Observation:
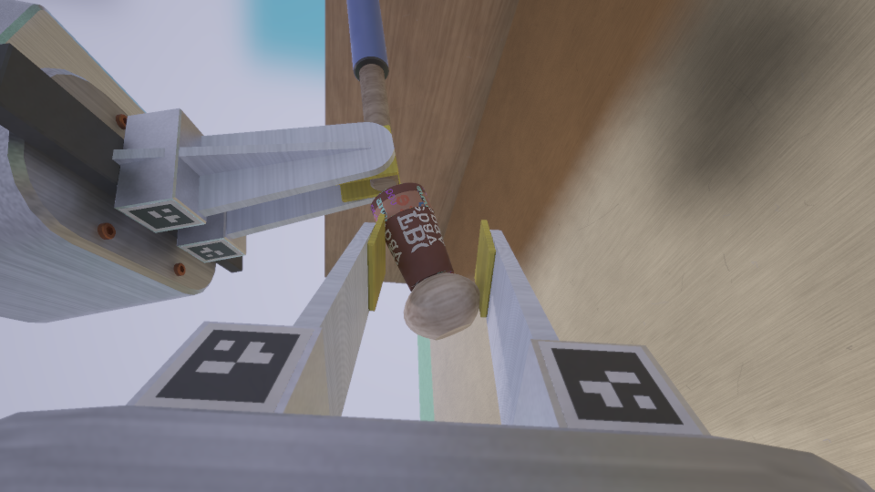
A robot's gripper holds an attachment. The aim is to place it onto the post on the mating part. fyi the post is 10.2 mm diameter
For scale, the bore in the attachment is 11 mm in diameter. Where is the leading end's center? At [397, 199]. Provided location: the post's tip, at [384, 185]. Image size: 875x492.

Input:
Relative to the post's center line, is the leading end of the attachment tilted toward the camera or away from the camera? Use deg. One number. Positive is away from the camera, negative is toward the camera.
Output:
-1

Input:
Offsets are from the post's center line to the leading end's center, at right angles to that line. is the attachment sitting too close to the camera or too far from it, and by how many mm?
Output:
too close to the camera, 8 mm

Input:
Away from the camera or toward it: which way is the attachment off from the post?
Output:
toward

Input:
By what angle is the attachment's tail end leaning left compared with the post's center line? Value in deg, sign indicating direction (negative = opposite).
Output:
-14

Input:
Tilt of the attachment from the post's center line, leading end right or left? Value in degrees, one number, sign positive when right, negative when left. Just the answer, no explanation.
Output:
-14

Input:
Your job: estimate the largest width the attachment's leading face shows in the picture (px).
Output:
57

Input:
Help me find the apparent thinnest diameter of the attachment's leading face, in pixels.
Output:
27

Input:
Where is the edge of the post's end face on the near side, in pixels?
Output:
[383, 178]

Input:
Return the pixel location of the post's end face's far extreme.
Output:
[385, 191]

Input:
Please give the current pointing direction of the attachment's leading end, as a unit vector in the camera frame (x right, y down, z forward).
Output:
[-0.38, -0.86, 0.33]

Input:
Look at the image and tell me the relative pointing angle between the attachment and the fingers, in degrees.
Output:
49

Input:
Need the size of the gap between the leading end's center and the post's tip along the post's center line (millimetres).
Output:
11

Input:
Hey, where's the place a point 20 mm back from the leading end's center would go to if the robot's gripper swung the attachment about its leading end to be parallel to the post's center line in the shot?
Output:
[404, 254]
